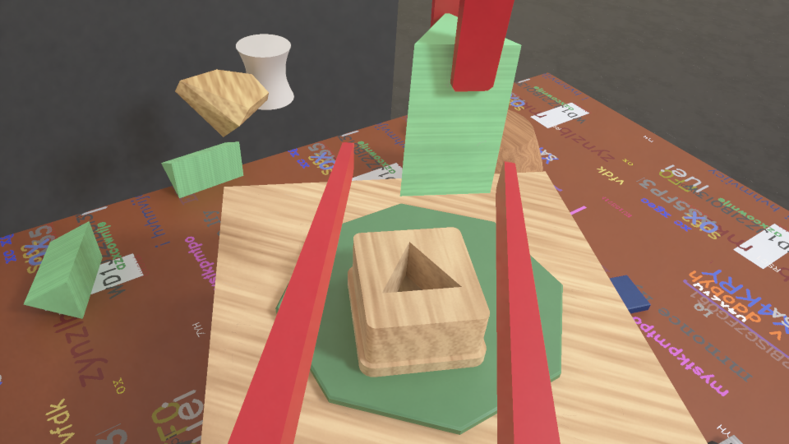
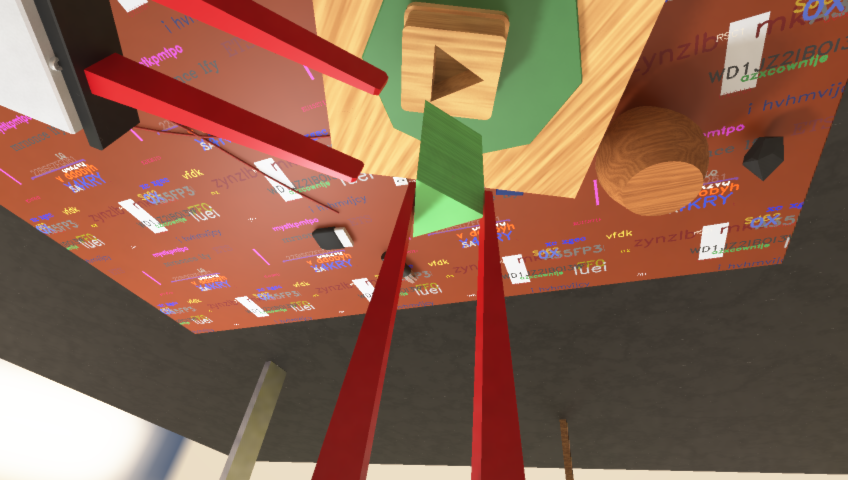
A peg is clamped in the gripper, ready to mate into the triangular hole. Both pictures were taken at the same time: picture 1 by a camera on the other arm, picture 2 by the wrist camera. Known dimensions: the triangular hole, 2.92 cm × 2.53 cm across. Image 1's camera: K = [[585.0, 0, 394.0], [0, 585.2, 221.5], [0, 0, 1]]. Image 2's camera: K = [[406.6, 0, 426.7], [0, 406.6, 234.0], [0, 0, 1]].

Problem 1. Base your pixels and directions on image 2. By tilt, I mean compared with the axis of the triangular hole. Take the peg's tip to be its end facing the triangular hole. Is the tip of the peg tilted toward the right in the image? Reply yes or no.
no
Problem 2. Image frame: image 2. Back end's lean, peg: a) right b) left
a
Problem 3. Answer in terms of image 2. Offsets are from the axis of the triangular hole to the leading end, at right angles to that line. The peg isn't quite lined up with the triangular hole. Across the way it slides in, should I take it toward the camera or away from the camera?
toward
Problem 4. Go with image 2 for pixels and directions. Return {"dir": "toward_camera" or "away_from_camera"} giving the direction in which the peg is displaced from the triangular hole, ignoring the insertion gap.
{"dir": "away_from_camera"}
